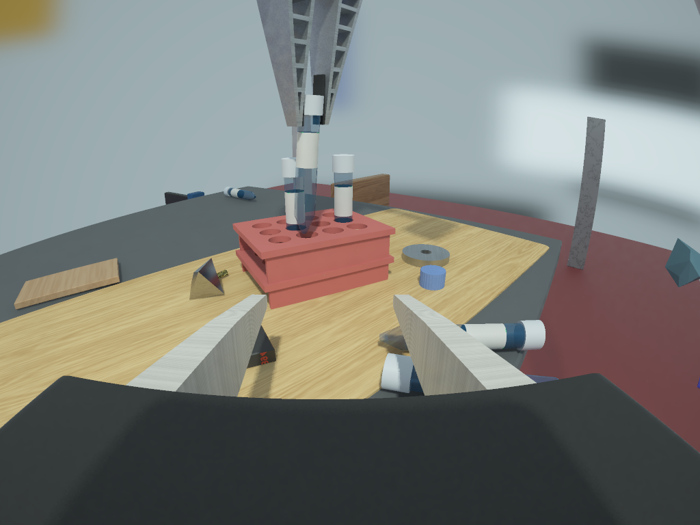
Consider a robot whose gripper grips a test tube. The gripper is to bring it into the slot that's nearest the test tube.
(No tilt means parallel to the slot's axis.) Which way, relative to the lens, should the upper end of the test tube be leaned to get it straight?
Away from the lens
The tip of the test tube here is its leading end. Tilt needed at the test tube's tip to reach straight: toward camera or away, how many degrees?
Toward, 2°
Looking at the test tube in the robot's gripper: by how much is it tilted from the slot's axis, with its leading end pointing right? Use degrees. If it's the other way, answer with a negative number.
-4
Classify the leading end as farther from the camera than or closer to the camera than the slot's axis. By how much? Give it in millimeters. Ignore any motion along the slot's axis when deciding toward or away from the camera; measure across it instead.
Unclear from this view: somewhere between 6.0 mm closer and 5.0 mm farther. A closer look or another angle would help.
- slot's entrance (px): (307, 234)
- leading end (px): (304, 232)
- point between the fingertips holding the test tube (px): (308, 125)
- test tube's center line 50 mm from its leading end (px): (306, 161)
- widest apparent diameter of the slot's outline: 22 px
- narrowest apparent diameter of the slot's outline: 7 px
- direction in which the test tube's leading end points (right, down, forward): [-0.07, 0.91, 0.40]
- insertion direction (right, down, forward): [0.00, 0.93, 0.37]
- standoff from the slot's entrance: 1.6 mm
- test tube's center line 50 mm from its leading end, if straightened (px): (301, 161)
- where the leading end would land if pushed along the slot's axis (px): (304, 234)
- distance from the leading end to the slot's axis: 2.1 mm
